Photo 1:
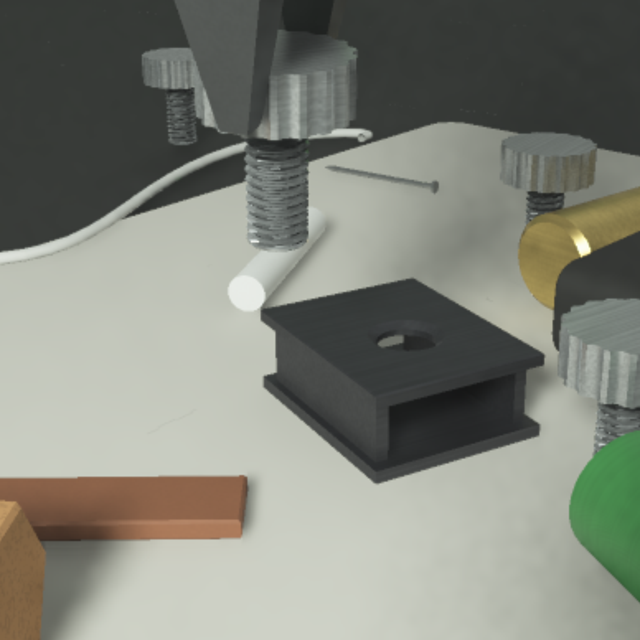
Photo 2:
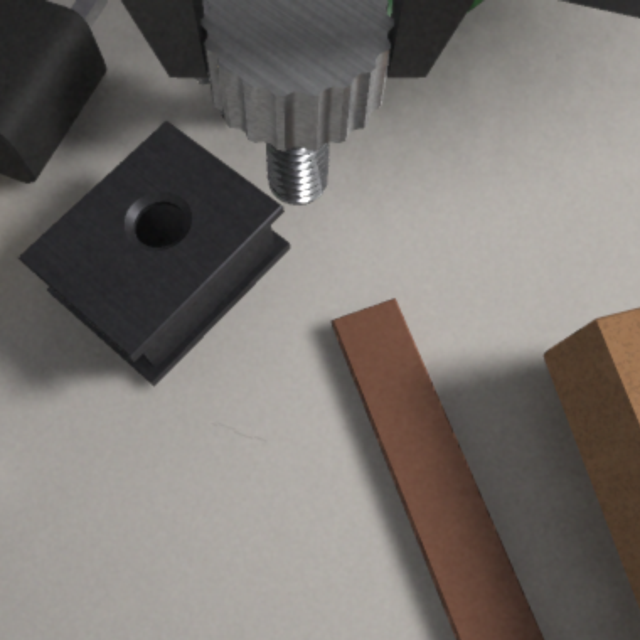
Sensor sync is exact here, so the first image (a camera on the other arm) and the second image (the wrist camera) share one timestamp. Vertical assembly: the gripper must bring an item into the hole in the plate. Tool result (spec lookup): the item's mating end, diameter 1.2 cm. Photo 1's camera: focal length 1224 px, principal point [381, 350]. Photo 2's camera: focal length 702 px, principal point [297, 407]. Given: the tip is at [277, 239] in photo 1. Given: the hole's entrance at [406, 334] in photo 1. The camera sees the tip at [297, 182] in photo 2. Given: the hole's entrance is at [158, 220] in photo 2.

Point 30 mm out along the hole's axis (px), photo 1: [408, 206]
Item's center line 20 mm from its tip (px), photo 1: [276, 139]
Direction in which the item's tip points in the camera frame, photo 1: [-0.03, 0.87, 0.49]
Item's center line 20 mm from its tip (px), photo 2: [297, 104]
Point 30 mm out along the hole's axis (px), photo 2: [120, 141]
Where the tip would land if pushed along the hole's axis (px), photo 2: [309, 267]
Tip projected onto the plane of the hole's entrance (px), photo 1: [282, 397]
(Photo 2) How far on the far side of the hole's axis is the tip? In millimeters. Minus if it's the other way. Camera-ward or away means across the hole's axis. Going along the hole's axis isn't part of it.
-25.6
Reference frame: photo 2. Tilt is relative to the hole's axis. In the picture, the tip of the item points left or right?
left
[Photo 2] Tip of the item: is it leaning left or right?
Left.
